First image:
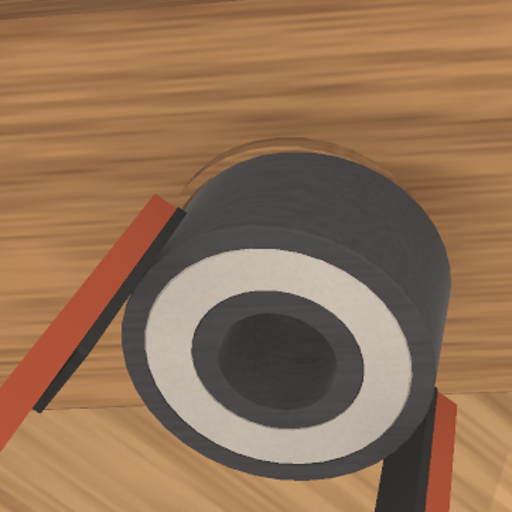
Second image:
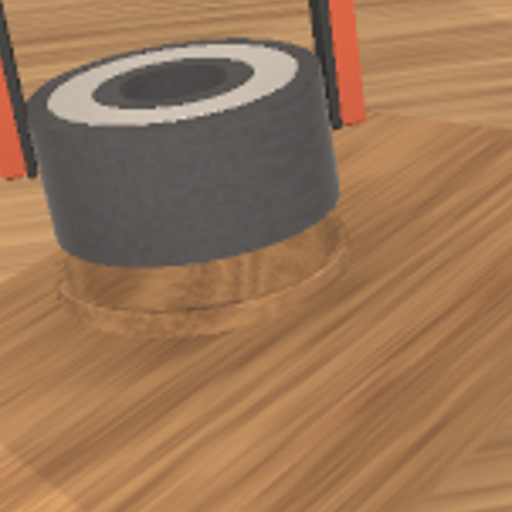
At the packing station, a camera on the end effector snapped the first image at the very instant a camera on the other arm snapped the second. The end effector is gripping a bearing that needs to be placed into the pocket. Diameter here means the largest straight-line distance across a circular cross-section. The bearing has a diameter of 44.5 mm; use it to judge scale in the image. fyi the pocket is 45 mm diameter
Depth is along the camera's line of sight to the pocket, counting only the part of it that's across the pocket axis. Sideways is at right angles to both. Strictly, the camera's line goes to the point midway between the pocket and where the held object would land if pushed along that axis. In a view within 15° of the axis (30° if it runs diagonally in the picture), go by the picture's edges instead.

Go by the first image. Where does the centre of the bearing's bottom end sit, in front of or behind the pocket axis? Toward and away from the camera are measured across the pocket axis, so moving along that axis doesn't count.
in front

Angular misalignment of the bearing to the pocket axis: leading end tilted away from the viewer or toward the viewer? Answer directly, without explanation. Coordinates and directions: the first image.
toward

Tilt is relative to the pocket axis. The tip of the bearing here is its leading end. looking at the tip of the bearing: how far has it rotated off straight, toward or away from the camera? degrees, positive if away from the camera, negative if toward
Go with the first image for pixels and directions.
-1.8°
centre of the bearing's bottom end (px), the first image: (312, 274)
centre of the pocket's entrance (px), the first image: (297, 273)
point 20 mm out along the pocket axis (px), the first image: (264, 348)
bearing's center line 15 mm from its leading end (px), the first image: (287, 337)
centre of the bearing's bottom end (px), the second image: (198, 208)
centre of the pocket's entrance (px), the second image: (202, 248)
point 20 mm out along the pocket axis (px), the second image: (181, 131)
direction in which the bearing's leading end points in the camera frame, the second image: [0.10, 0.87, 0.49]
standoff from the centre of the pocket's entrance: 10.3 mm
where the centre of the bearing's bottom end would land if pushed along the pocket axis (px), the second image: (209, 269)
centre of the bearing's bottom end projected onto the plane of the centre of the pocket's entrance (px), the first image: (326, 239)

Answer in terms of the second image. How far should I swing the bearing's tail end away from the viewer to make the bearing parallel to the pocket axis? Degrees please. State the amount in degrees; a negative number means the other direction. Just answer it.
-1.4

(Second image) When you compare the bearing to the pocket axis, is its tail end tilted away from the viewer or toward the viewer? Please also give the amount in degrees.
1.4° away
